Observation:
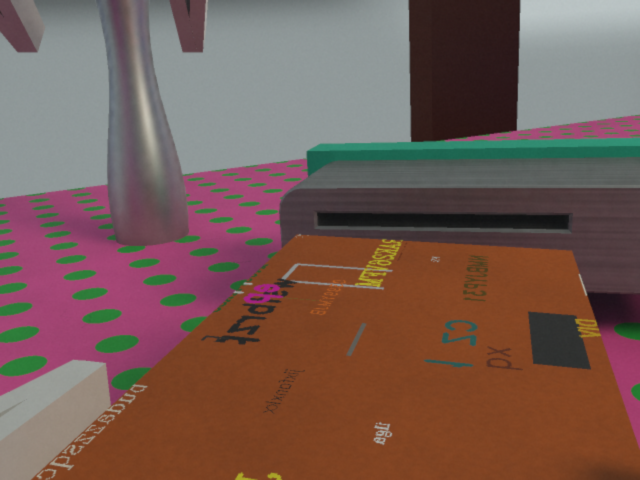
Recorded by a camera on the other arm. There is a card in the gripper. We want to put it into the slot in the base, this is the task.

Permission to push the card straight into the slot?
No. Twist the card 2° anticlockwise, as seen from its back end. Then slide it straight in.
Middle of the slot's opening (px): x=436, y=221
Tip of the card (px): x=427, y=244
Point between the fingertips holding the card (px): x=352, y=424
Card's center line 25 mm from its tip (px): x=410, y=287
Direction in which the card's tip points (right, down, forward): [0.26, -0.28, 0.93]
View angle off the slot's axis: 15°
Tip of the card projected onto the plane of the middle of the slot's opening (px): x=436, y=219
